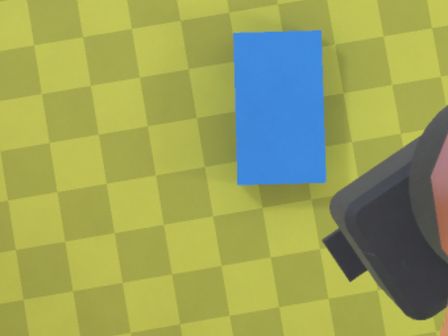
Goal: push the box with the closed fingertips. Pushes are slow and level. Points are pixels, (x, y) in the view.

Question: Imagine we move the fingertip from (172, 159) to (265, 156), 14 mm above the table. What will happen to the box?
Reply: It slides, and turns counterclockwise by about 30° (seen from above).
